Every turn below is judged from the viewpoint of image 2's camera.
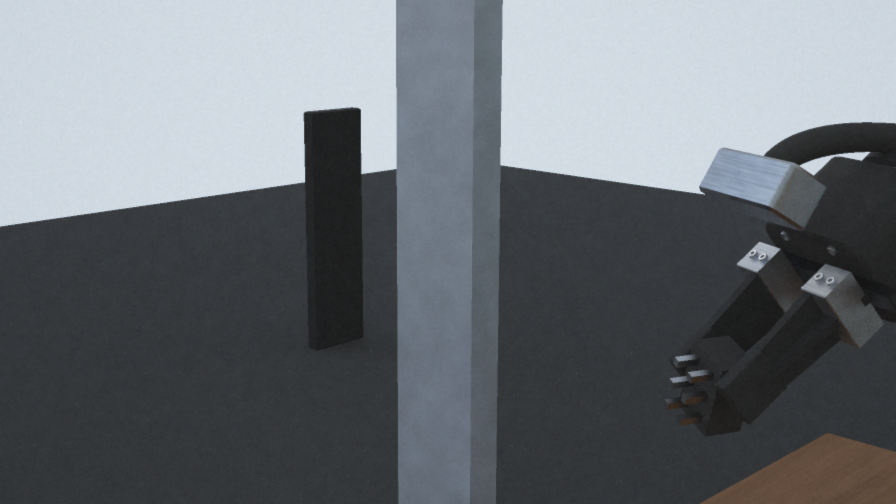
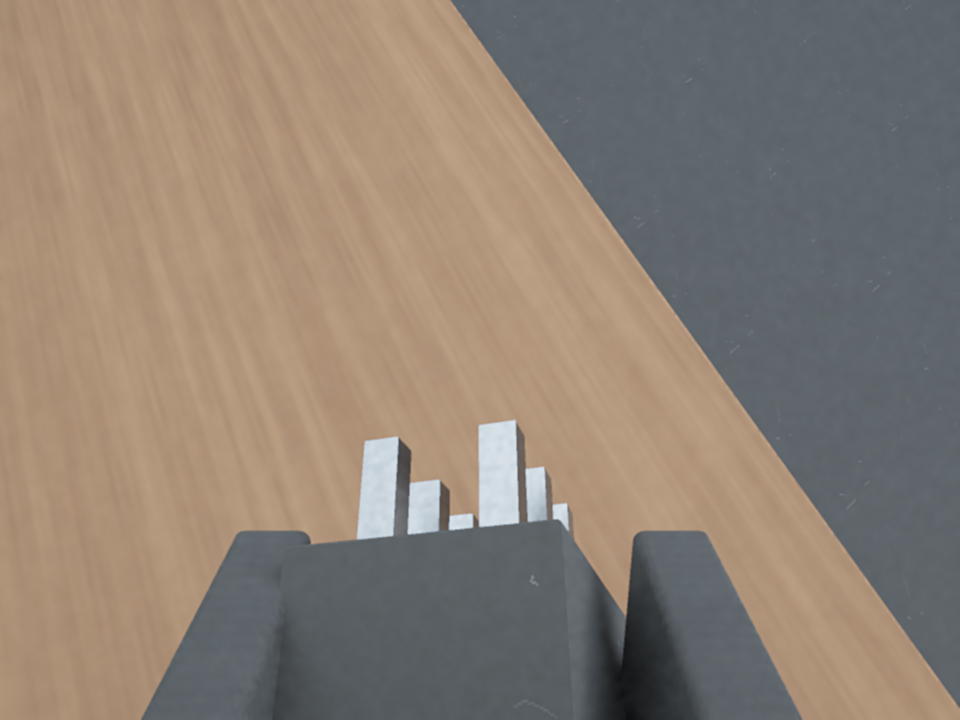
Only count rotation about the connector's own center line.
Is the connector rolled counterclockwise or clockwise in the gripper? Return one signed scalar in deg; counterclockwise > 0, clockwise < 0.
18
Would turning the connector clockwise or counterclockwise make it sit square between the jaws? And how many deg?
18° clockwise
